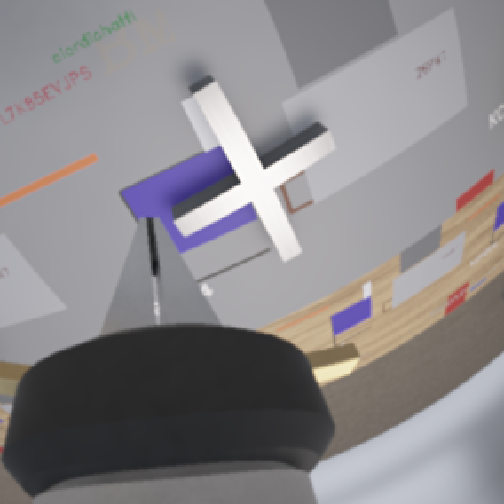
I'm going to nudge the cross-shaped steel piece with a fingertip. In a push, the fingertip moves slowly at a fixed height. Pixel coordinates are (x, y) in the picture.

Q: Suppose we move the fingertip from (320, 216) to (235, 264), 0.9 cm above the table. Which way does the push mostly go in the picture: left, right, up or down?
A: left

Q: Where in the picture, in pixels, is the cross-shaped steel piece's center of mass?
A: (253, 179)

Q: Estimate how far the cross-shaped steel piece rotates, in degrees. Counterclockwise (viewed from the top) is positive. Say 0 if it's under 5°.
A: -33
